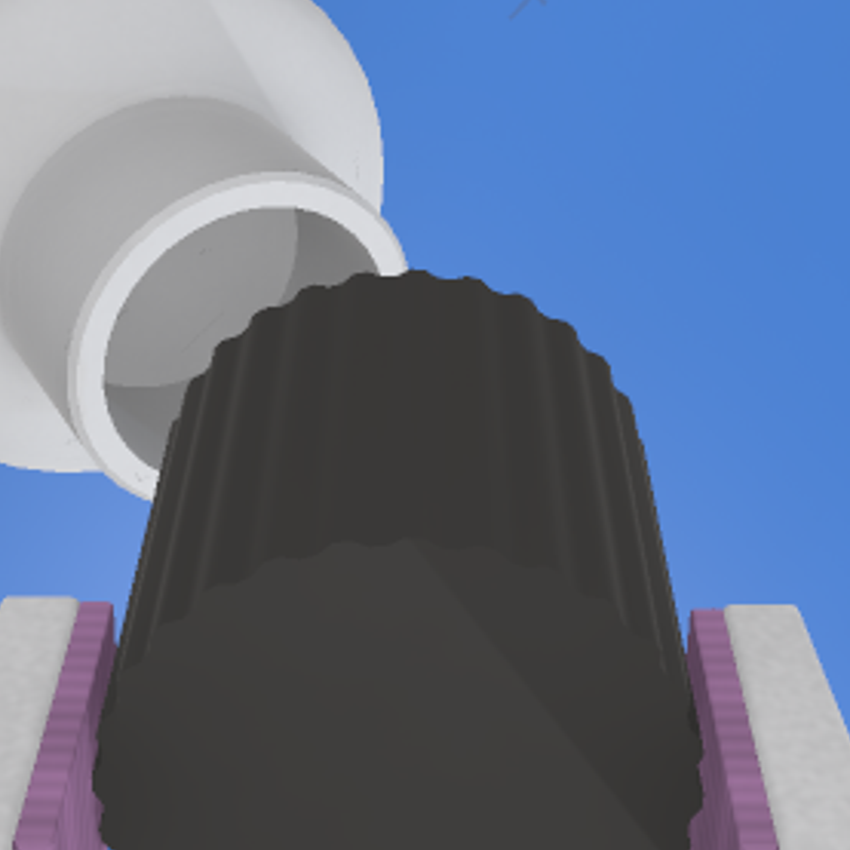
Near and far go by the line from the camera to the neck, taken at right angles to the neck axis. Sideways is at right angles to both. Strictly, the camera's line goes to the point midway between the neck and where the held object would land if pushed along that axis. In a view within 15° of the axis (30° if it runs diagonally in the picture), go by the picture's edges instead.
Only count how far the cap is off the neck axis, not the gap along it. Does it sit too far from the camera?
Yes.
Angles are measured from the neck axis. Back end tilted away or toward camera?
toward
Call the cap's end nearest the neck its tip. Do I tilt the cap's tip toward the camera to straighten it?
Yes.
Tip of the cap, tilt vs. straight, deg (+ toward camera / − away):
-18°
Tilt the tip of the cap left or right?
Left
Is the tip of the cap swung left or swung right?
It's swung right.
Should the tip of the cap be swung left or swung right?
It should be swung left.
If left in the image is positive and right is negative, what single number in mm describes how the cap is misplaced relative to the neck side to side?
-1.5 mm
